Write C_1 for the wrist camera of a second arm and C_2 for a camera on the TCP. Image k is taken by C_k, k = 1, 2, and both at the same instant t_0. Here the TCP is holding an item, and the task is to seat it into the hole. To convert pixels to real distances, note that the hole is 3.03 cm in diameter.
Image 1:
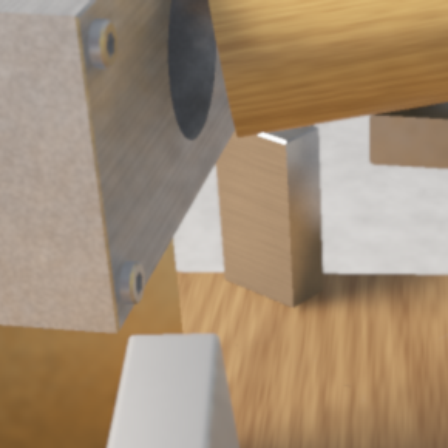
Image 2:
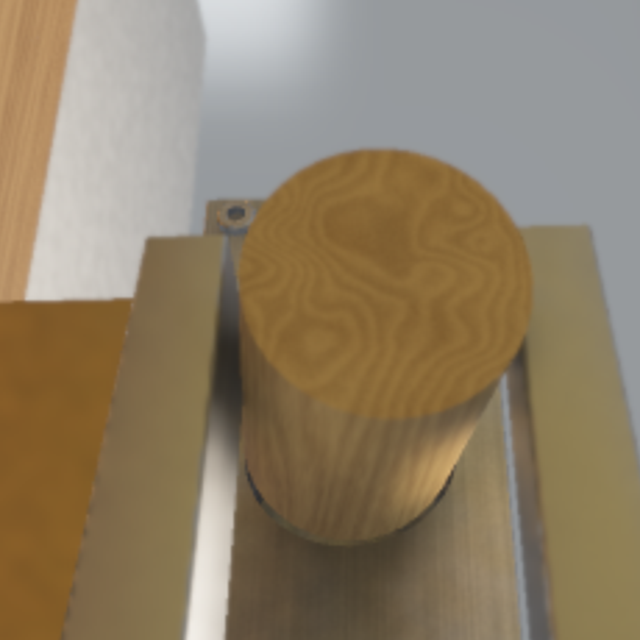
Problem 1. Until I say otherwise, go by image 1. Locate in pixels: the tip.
[220, 49]
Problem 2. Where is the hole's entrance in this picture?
[193, 48]
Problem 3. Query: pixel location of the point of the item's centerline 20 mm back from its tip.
[338, 29]
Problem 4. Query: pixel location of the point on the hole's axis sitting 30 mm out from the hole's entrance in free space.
[371, 58]
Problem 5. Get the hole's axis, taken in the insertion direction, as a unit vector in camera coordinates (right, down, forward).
[-0.99, -0.08, 0.09]
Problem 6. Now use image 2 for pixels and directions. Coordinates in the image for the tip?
[349, 434]
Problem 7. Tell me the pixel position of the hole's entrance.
[351, 449]
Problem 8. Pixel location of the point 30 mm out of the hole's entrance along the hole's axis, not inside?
[338, 320]
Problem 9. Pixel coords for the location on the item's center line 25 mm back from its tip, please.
[364, 374]
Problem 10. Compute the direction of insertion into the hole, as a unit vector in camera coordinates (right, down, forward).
[0.01, 0.64, 0.77]
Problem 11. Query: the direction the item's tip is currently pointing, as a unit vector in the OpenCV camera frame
[-0.12, 0.41, 0.90]
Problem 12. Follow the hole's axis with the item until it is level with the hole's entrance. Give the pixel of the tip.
[351, 451]
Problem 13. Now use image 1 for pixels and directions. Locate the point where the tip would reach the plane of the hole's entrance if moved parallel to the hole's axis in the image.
[194, 47]
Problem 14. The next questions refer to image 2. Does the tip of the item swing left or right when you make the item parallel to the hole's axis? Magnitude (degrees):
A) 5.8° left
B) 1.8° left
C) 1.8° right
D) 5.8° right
D
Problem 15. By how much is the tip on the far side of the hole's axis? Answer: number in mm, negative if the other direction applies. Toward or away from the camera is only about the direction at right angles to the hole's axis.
-0.3
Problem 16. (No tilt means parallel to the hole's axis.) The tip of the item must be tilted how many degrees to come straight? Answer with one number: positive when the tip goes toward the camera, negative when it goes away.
+16.4°
